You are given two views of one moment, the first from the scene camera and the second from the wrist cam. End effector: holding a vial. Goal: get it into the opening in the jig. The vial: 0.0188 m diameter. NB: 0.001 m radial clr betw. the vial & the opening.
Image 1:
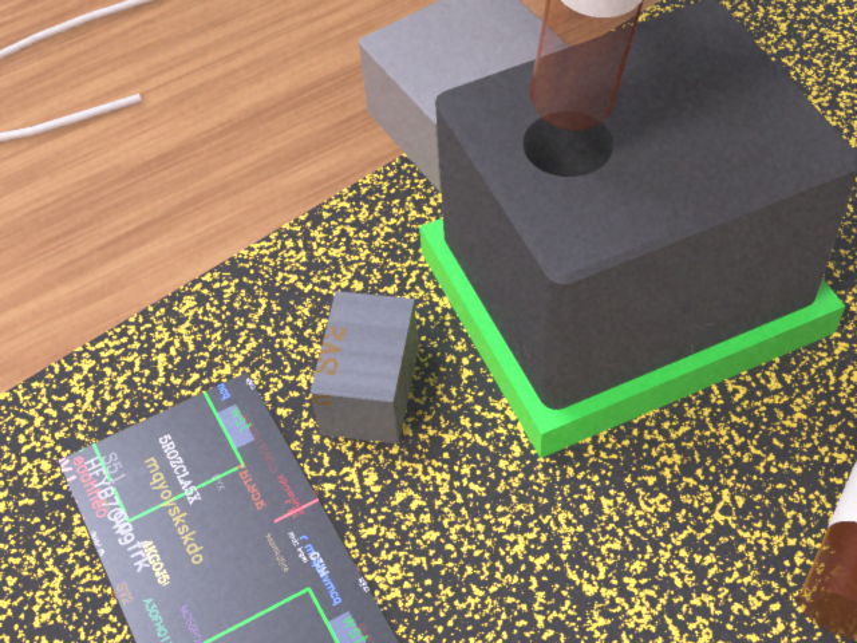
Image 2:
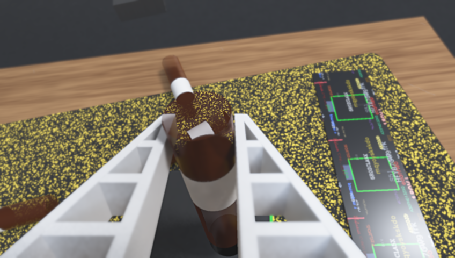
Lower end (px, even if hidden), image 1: (571, 97)
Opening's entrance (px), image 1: (568, 143)
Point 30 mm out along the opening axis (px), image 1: (573, 43)
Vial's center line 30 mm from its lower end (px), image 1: (592, 6)
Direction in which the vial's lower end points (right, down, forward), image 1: [-0.04, 0.44, 0.89]
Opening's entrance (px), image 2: (228, 234)
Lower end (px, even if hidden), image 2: (225, 228)
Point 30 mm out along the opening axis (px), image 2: (221, 221)
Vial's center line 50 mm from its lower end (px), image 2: (210, 168)
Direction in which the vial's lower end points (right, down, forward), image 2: [0.09, 0.67, 0.73]
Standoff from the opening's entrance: 15 mm
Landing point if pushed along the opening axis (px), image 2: (228, 234)
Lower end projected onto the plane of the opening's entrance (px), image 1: (569, 144)
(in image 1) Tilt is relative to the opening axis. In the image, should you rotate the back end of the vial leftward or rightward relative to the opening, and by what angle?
Leftward, 6°
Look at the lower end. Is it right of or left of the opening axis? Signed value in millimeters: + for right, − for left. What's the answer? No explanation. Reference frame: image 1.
0
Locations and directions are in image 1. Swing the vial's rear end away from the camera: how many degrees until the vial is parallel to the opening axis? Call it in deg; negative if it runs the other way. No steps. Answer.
+9
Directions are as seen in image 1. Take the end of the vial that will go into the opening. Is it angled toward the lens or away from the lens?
Away from the lens
